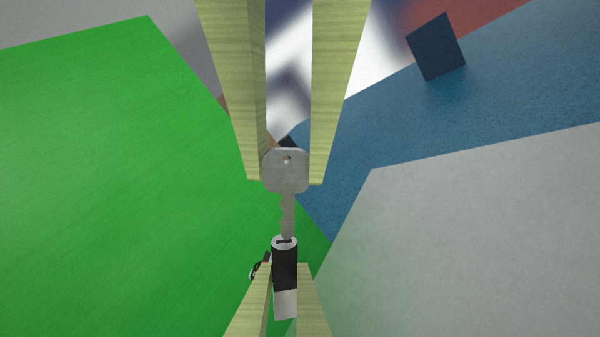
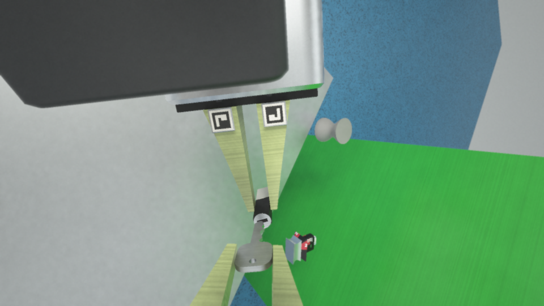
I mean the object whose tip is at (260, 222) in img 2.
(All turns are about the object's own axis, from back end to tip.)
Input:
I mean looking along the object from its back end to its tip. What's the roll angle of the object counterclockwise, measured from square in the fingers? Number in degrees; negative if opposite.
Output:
9
